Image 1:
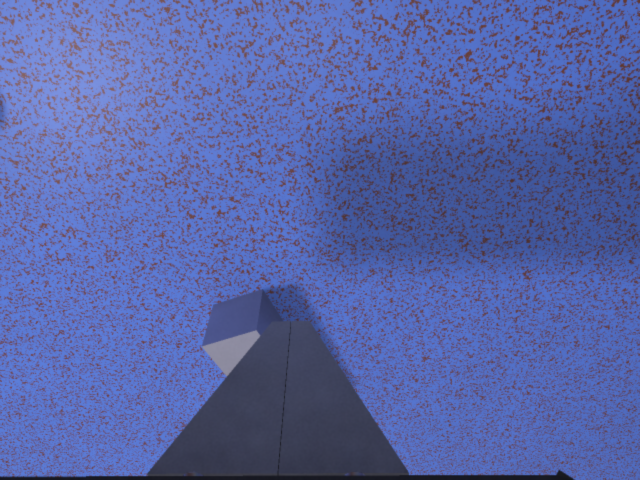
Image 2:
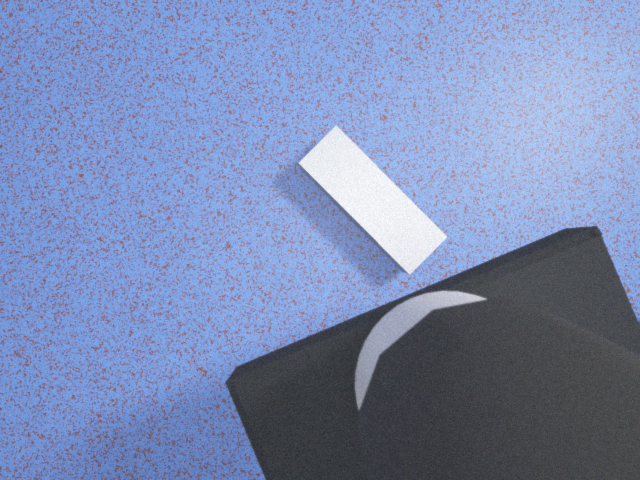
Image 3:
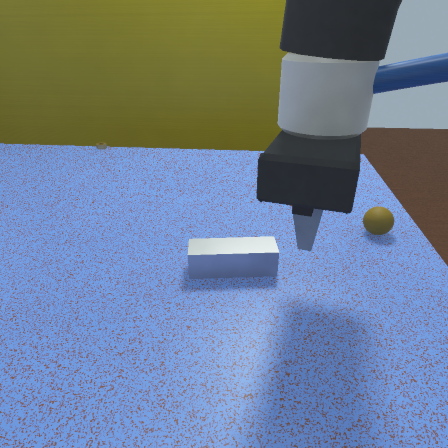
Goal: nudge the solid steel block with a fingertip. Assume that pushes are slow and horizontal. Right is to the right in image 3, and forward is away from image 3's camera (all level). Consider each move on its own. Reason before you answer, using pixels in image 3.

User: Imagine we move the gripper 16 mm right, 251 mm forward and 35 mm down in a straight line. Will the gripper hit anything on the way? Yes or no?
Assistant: Path of the gripper's tip: (305, 246) to (278, 171)
Height above the table: 45 mm to 10 mm
Nothing is in the way.
Answer: No

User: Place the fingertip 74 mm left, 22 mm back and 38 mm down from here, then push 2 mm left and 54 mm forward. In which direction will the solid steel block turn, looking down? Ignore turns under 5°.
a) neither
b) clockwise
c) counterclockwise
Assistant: Center of mass: (232, 257)
Path: (206, 305) to (206, 263)
Looking along the push, its line passes 23 mm left of the center of mass.
Pushing on the left turns it clockwise.
Answer: b
